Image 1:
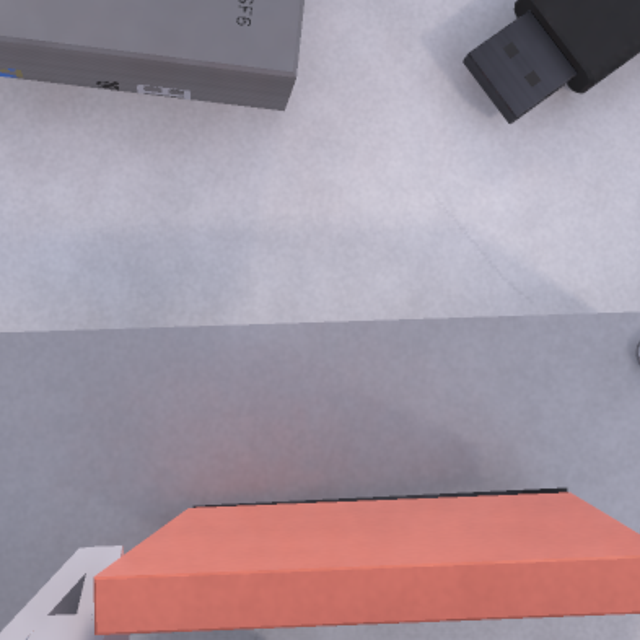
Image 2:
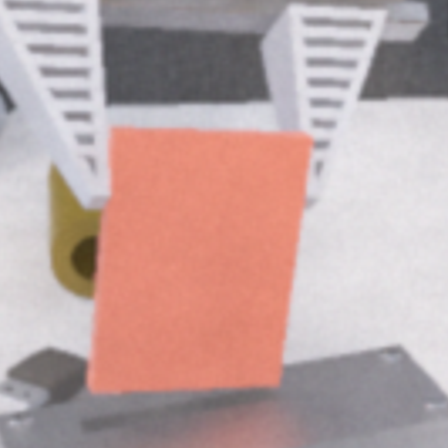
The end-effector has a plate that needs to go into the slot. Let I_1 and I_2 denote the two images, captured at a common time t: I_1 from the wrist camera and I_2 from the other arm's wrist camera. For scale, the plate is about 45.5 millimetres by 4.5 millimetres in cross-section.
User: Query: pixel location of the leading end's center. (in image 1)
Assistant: [380, 519]
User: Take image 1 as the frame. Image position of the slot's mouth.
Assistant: [384, 520]
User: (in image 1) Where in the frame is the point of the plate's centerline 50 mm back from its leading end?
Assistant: [382, 576]
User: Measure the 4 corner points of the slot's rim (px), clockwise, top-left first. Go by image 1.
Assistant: [193, 505], [567, 487], [570, 535], [194, 555]
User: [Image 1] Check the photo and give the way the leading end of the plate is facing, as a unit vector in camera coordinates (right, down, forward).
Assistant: [0.02, 0.12, 0.99]
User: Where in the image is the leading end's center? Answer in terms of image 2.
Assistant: [184, 385]
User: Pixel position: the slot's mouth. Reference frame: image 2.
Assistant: [178, 409]
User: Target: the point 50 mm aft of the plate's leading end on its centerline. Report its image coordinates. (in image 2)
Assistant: [208, 179]
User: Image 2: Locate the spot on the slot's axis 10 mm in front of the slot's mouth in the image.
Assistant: [177, 372]
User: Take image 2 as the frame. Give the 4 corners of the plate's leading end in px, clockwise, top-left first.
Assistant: [87, 385], [272, 377], [279, 385], [91, 393]
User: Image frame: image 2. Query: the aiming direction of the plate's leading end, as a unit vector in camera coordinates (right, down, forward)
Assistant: [-0.12, 0.93, 0.35]
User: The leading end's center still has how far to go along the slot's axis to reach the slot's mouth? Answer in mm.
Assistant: 6.4 mm
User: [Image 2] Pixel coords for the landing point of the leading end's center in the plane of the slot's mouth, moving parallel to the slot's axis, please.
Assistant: [185, 409]
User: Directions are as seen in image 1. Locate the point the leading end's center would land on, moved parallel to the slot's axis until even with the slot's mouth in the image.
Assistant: [372, 517]
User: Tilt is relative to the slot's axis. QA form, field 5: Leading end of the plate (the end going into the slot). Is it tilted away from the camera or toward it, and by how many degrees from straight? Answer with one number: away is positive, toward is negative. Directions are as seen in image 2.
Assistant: -5°
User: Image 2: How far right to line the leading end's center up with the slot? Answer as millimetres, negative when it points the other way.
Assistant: -1.6
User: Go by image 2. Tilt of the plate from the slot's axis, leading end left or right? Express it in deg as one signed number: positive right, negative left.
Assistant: -7
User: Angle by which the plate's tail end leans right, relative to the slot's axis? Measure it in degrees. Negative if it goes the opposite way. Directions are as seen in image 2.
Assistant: 7
